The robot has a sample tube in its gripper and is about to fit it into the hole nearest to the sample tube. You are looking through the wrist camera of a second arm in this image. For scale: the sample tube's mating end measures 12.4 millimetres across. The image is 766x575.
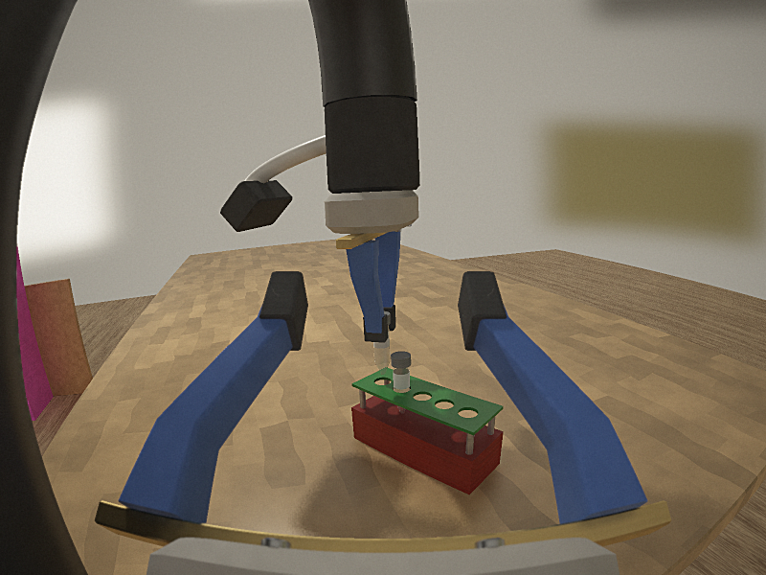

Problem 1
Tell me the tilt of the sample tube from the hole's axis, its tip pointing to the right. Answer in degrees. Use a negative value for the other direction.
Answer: 0
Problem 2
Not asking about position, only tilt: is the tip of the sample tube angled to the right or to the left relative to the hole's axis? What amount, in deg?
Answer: 0°
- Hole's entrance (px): [382, 381]
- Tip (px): [382, 373]
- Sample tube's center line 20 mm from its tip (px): [381, 350]
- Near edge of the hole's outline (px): [383, 385]
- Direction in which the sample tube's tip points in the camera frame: [0.04, 0.97, 0.24]
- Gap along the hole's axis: 6.0 mm
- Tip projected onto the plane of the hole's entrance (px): [383, 380]
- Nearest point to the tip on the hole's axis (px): [382, 374]
